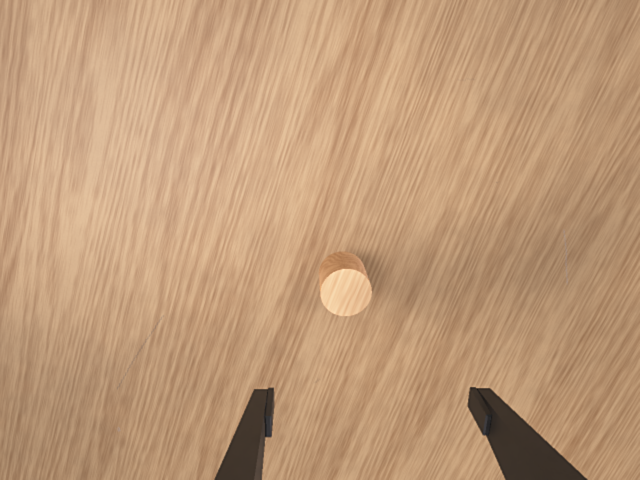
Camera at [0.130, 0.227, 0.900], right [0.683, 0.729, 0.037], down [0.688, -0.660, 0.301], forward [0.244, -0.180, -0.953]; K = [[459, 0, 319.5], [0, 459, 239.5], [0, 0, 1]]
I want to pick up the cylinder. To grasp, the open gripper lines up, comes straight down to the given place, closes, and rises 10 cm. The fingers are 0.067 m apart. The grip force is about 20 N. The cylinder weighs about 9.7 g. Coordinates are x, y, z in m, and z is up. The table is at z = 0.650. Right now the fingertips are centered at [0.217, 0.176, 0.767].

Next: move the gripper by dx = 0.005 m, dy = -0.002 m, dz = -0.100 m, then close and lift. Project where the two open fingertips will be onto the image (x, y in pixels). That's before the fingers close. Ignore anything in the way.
[287, 290] and [408, 291]

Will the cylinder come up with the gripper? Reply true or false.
true

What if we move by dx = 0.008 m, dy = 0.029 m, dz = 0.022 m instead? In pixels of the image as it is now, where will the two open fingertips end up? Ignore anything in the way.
[362, 401] and [589, 399]

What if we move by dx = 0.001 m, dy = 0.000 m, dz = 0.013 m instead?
[274, 424] and [484, 423]

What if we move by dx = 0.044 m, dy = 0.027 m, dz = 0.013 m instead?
[426, 454] and [625, 452]

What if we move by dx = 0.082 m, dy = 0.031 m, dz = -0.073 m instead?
[435, 367] and [560, 367]
